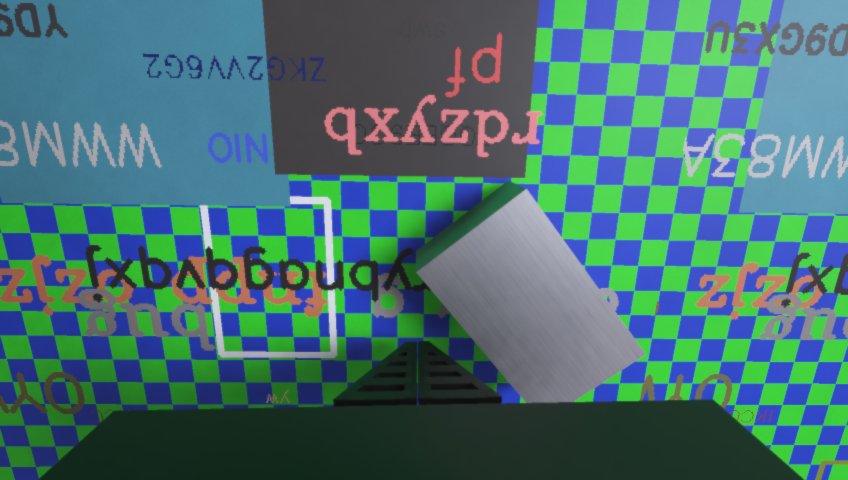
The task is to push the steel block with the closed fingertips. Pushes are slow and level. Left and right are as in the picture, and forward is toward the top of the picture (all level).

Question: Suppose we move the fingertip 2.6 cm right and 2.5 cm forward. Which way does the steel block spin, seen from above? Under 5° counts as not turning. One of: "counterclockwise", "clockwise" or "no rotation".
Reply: clockwise
